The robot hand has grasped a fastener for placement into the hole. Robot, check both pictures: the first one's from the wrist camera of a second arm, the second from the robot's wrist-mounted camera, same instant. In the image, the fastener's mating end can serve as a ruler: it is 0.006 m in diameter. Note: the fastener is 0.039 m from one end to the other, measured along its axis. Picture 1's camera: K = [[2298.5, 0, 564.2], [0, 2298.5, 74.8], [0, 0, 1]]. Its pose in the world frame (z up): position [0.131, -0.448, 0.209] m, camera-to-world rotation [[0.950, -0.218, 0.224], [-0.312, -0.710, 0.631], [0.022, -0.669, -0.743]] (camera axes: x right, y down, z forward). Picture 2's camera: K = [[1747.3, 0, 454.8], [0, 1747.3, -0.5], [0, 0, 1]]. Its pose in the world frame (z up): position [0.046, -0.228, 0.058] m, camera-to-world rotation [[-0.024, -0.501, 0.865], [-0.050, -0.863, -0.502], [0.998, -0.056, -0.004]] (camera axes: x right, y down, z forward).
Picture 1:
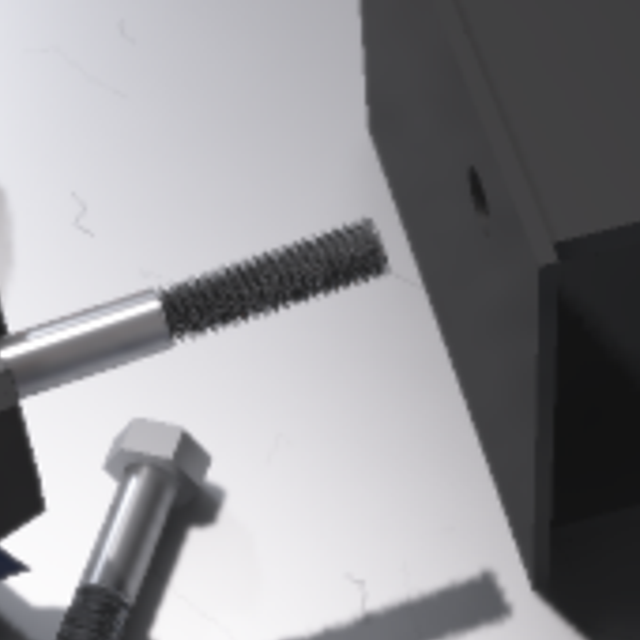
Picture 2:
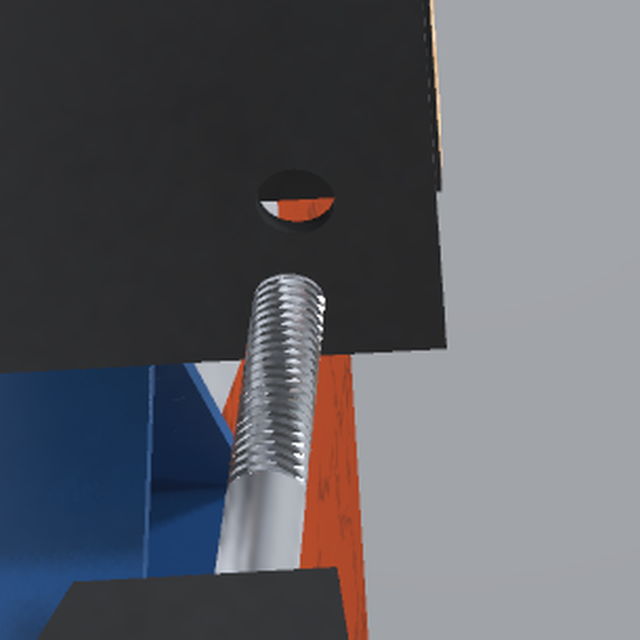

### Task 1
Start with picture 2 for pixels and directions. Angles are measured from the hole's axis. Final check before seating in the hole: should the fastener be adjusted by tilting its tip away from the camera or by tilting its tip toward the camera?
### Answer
It should be adjusted by tilting its tip 4.8° away from the camera.
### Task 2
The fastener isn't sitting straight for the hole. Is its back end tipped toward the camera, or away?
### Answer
Away
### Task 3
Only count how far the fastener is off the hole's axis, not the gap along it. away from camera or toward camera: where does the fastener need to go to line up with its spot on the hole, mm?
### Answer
toward camera, 2 mm
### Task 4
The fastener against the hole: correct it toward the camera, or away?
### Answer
toward the camera
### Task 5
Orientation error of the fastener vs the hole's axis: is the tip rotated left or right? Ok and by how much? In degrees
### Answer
Right, 1.2°
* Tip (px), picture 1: (378, 245)
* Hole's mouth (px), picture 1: (479, 201)
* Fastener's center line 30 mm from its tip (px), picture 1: (58, 352)
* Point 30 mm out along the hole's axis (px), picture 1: (160, 277)
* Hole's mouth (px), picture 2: (295, 201)
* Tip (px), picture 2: (289, 297)
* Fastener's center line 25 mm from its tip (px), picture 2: (259, 547)
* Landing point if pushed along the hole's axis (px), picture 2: (296, 221)
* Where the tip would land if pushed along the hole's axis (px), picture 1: (486, 219)
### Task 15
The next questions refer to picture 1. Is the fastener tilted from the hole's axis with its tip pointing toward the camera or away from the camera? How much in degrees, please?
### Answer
Away, 1.2°
